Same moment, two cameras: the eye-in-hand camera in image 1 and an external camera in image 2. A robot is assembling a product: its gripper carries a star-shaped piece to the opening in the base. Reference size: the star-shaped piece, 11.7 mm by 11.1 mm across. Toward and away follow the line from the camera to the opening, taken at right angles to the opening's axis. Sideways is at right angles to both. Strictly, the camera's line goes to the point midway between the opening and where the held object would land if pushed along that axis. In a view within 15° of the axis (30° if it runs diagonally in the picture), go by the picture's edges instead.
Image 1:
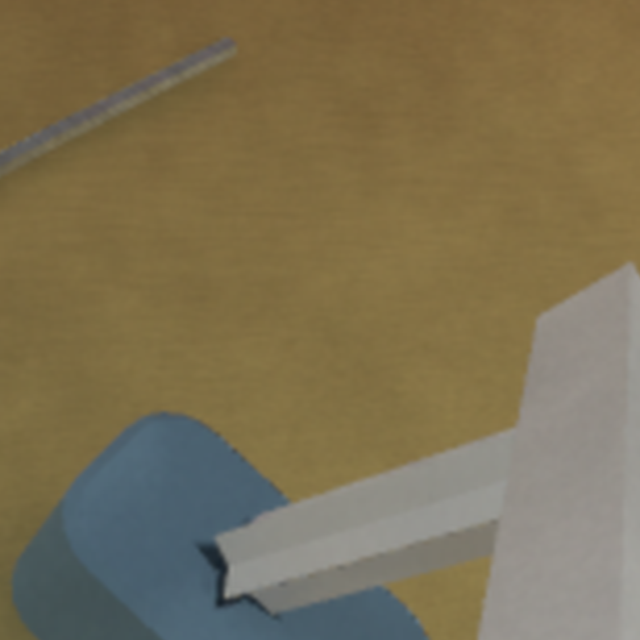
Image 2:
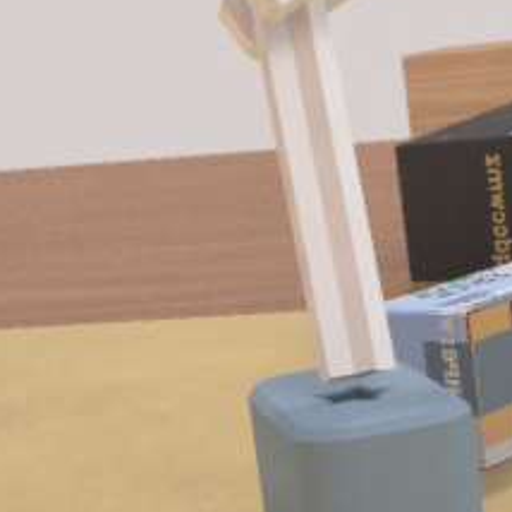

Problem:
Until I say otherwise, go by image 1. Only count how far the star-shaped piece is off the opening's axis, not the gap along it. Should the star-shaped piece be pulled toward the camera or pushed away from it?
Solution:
pushed

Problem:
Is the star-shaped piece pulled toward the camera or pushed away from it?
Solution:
pulled

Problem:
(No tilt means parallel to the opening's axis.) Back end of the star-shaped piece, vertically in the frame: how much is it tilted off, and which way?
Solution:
17°, down

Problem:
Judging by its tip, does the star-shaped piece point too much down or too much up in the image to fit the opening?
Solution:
up

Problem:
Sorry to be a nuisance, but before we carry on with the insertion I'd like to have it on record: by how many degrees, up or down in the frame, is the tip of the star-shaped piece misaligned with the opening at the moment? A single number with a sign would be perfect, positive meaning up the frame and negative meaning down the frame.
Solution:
+17°
